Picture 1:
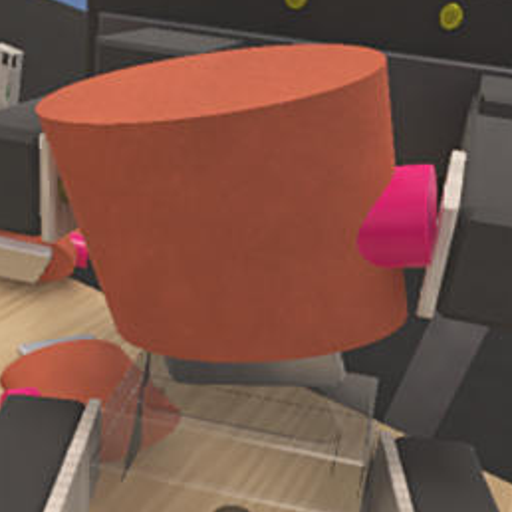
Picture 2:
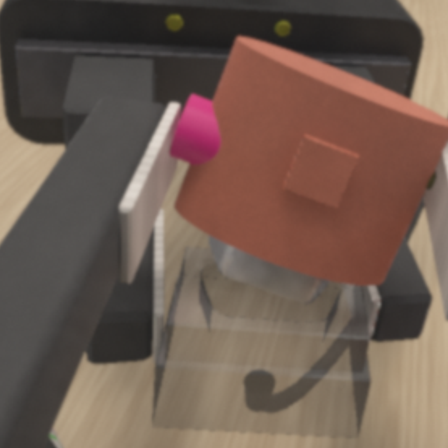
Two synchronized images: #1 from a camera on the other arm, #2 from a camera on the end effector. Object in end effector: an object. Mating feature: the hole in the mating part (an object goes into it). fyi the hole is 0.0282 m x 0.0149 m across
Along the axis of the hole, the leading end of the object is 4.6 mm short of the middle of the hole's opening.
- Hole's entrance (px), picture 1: (247, 392)
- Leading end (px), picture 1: (263, 360)
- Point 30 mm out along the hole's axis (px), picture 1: (270, 188)
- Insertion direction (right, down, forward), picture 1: [-0.08, 0.83, 0.55]
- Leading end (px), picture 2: (266, 275)
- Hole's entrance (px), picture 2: (272, 288)
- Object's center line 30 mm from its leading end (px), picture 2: (328, 130)
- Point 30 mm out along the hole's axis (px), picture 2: (291, 151)
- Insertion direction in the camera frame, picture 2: [-0.15, 0.90, 0.41]
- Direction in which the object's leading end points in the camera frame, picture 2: [-0.38, 0.90, 0.20]
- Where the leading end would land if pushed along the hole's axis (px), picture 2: (264, 295)
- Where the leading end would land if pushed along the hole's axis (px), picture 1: (260, 387)

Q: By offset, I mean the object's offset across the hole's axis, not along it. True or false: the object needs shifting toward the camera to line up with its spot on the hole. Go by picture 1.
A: True

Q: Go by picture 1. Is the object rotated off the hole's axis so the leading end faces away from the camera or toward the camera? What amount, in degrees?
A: Away, 8°

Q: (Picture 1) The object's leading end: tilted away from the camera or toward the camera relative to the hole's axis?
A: Away

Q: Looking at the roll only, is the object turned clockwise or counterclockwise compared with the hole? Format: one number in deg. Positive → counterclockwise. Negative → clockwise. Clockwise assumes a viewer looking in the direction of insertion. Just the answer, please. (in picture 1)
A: -3

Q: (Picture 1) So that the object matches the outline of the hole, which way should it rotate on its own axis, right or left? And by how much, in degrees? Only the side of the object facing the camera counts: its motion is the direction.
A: Right, 3°

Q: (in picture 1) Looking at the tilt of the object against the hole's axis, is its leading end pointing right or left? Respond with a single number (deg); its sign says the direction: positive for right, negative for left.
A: 16

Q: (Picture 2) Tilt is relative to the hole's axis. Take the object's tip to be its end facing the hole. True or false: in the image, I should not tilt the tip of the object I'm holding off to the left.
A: True

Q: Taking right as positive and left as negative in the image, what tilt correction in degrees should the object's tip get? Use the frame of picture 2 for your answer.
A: 14°

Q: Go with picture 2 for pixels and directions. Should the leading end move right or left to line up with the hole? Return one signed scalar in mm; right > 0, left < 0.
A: 1.4
